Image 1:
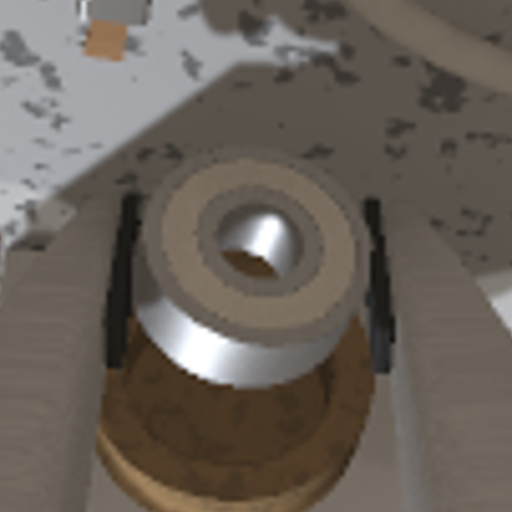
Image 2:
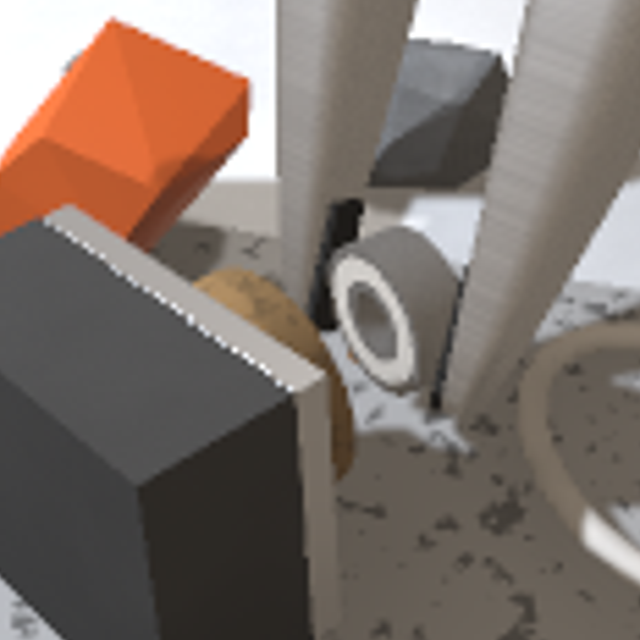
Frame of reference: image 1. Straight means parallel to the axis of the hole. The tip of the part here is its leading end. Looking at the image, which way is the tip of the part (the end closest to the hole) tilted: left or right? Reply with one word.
left
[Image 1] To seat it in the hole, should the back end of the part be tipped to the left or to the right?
left
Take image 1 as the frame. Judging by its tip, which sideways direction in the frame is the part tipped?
Left
